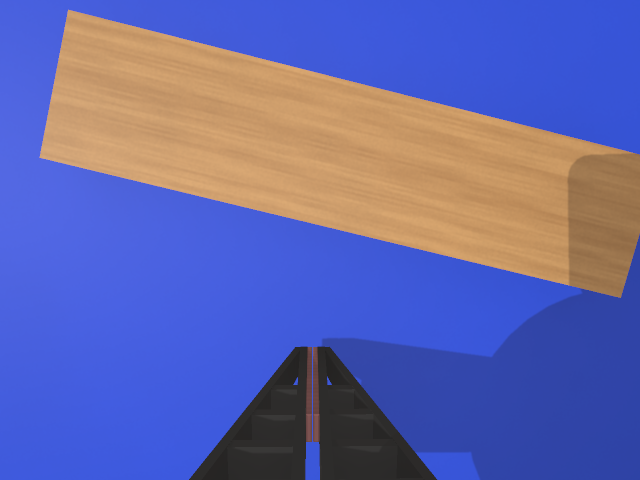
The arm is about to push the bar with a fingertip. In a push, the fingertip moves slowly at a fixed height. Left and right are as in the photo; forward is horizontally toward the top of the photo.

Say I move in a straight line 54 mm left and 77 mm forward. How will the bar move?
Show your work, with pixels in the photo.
The push goes from (312, 357) to (99, 65).
In the photo, it goes mostly up.
The center of mass is at (351, 161).
The push's line passes left of the center of mass.
Pushing up, left of the center of mass, turns it clockwise.
Answer: It slides, and turns clockwise by about 15° (seen from above).
